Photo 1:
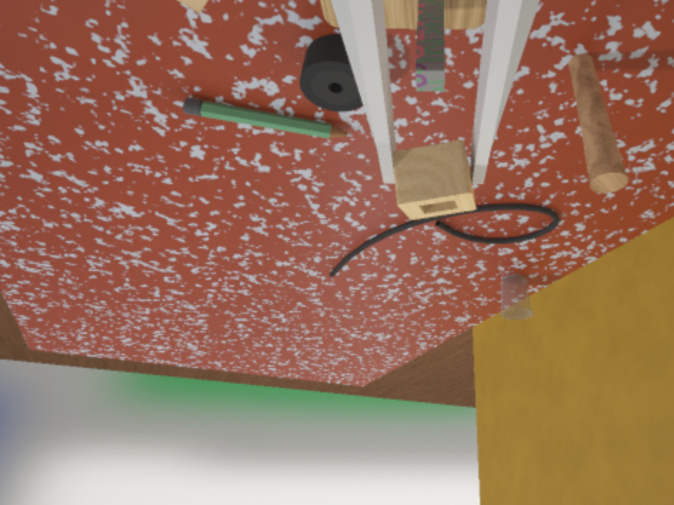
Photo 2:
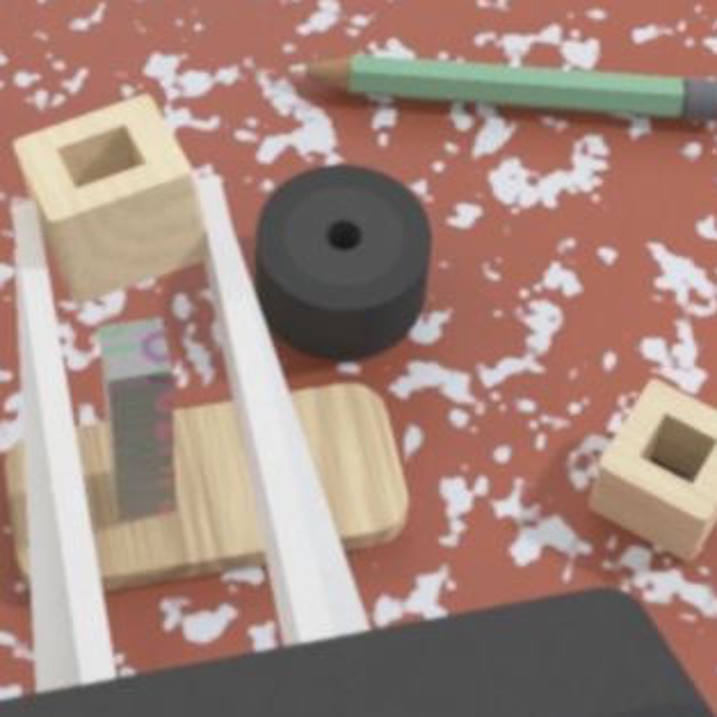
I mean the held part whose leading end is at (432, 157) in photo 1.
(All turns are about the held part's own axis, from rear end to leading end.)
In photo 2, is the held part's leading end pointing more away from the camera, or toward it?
away
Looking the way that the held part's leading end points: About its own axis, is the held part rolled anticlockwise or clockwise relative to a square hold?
anticlockwise
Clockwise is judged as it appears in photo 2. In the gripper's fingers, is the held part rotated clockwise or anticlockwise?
anticlockwise
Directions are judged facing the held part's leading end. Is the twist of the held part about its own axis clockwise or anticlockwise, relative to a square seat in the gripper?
clockwise
